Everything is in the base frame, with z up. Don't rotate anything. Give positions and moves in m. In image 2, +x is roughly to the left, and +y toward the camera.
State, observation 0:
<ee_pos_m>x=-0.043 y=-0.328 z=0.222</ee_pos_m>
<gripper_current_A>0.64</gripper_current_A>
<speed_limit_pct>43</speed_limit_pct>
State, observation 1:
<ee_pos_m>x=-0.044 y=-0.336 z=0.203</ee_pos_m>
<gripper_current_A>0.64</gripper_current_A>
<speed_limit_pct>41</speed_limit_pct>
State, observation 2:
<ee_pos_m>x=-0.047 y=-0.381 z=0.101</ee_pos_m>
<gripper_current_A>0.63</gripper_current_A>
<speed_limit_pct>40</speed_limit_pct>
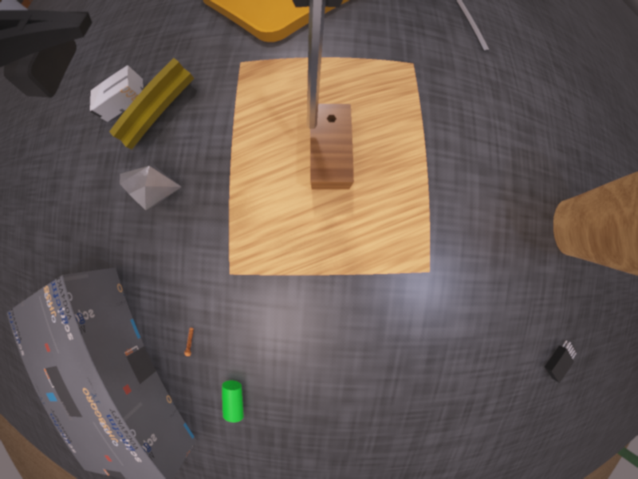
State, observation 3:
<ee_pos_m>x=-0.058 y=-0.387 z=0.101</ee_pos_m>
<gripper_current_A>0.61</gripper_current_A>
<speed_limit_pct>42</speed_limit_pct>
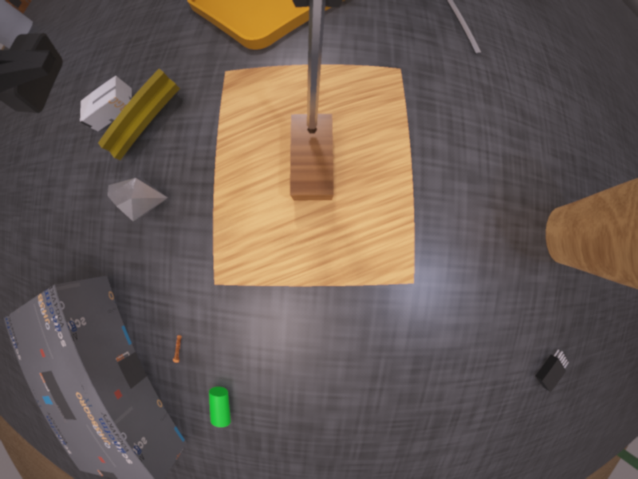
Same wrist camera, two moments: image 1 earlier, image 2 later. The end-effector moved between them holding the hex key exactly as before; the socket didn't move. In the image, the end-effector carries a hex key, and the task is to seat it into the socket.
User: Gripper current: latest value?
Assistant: 0.61 A
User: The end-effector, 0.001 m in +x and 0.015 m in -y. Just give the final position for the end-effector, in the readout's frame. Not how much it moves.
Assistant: x=-0.057 y=-0.402 z=0.101
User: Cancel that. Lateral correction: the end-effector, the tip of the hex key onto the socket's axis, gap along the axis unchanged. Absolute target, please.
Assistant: x=-0.058 y=-0.389 z=0.101
